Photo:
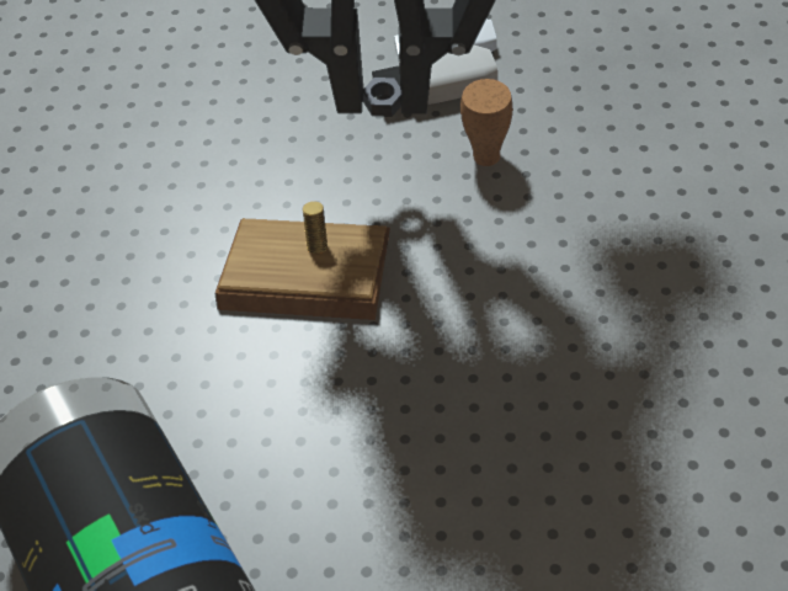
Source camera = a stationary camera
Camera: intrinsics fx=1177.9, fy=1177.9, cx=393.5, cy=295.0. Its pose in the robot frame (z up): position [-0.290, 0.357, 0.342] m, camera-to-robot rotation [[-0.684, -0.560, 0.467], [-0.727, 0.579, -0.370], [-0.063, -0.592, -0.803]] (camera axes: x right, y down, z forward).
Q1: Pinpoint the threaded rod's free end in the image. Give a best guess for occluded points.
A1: (312, 207)
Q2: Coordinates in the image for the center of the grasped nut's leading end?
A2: (383, 103)
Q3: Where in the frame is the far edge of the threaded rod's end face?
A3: (312, 200)
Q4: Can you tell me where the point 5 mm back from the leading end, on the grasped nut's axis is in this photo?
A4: (382, 94)
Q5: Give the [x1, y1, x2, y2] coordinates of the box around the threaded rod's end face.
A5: [302, 200, 323, 214]
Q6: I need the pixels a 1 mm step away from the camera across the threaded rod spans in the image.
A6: 1.8
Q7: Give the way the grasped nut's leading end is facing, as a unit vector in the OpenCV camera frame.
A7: [0.03, 0.53, 0.85]
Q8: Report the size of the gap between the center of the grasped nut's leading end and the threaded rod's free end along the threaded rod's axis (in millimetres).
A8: 21
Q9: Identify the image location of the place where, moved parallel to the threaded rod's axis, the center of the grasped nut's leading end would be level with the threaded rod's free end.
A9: (385, 149)
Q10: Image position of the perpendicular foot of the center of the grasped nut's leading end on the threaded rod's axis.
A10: (307, 161)
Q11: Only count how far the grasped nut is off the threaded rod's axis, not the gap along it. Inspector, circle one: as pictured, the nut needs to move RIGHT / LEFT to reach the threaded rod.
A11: Left
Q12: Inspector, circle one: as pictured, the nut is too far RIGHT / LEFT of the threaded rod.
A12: Right
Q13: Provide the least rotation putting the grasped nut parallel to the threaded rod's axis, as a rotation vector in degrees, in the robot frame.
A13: [9, 11, 0]
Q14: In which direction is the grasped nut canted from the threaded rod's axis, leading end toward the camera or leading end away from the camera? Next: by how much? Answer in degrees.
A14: 14° away
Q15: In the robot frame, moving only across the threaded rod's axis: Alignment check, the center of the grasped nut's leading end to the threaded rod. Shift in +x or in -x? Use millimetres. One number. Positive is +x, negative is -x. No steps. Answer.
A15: -7
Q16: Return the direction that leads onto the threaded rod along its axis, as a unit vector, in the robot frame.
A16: [-0.11, 0.14, -0.98]
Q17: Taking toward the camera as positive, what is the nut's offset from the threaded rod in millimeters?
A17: -31 mm
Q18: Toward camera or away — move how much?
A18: 31 mm toward the camera.
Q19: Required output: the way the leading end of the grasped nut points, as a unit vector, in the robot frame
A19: [0.07, -0.03, -1.00]
